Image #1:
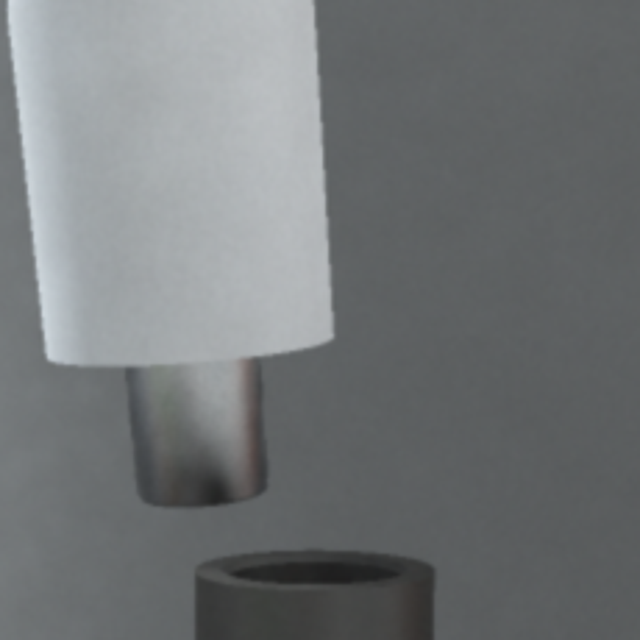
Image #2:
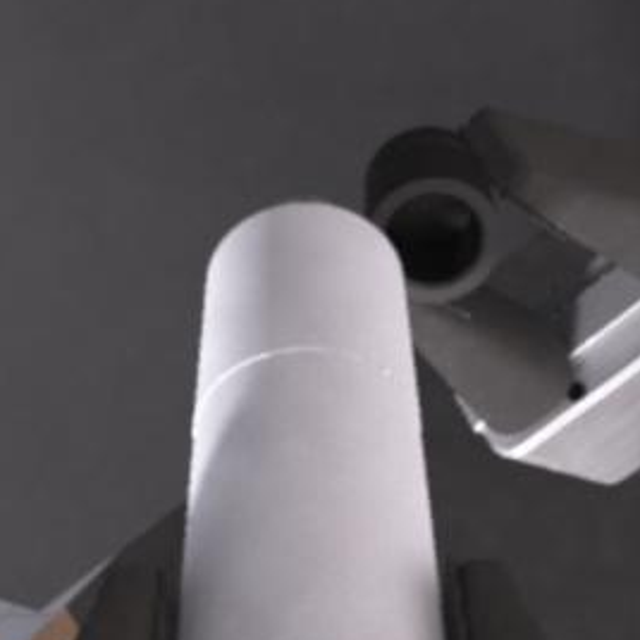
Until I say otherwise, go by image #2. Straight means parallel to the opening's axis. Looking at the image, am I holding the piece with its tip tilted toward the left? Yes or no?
Yes
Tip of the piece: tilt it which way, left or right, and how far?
2° to the right
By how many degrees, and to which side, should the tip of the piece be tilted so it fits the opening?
2° to the right
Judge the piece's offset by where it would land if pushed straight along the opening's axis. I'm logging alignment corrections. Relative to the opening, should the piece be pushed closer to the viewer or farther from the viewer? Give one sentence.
It should be pushed farther from the viewer.
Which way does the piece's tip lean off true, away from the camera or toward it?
Toward
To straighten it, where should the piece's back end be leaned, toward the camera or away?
It should be leaned toward the camera.
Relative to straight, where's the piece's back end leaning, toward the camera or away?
It's leaning away from the camera.
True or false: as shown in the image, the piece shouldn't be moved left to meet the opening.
True
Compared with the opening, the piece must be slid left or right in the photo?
Right
